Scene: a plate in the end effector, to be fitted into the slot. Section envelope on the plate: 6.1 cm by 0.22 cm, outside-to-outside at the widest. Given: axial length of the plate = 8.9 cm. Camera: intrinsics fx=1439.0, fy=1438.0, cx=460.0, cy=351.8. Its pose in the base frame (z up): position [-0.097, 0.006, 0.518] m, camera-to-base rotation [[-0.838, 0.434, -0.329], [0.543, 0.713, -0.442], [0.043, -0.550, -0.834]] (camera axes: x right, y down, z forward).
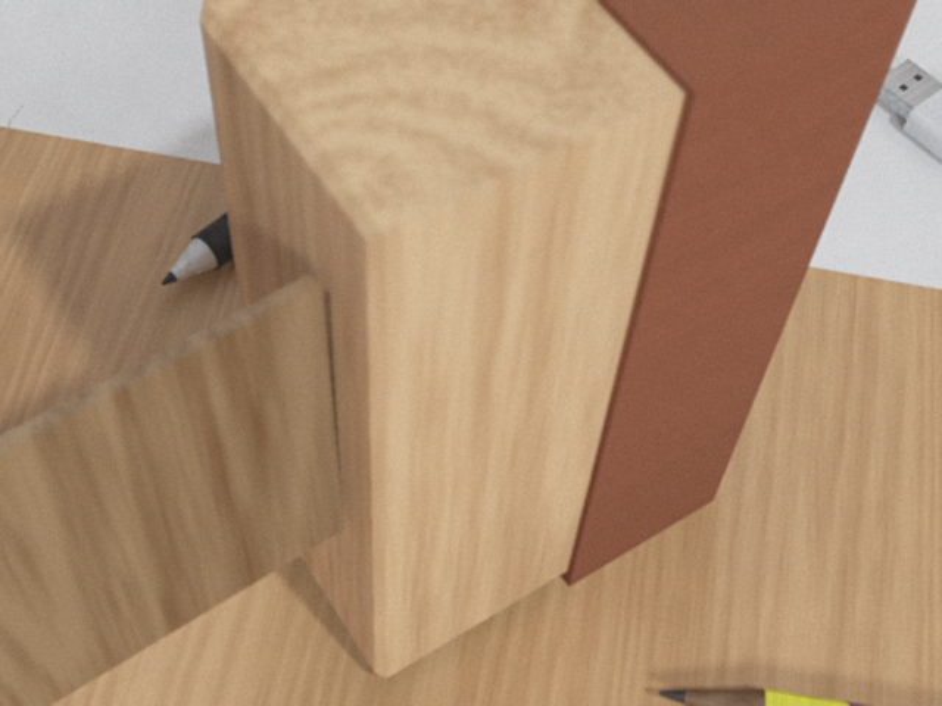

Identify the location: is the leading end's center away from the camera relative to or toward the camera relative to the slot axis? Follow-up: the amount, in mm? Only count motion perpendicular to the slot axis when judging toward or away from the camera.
toward, 5.2 mm
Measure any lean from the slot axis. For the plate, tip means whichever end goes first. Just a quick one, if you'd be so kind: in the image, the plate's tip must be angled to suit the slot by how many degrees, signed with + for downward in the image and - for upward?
+2.1°
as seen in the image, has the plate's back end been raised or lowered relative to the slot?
it's been lowered.
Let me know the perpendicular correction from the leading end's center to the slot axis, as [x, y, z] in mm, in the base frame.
[0.0, -2.5, -4.5]
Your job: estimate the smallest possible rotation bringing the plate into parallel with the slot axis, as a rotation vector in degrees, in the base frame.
[0, 0, -2]
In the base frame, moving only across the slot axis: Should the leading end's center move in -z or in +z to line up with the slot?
-z
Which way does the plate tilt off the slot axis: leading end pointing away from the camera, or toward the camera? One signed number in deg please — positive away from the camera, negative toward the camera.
1.1
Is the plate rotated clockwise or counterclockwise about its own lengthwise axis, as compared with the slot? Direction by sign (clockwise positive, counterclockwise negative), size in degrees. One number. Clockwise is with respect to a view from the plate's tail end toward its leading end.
-1.9
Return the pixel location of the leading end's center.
(331, 416)
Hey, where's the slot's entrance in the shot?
(330, 416)
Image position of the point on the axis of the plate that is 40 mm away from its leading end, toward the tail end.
(60, 569)
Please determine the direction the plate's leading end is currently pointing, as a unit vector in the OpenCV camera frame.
[0.82, -0.46, 0.35]
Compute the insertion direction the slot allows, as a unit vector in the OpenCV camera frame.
[0.84, -0.43, 0.33]
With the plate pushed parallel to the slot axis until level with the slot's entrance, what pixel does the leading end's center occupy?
(338, 412)
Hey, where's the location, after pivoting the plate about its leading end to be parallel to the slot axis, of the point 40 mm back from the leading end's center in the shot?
(54, 559)
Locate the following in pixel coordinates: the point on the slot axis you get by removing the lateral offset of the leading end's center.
(322, 420)
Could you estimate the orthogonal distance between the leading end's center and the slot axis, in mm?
5.2 mm
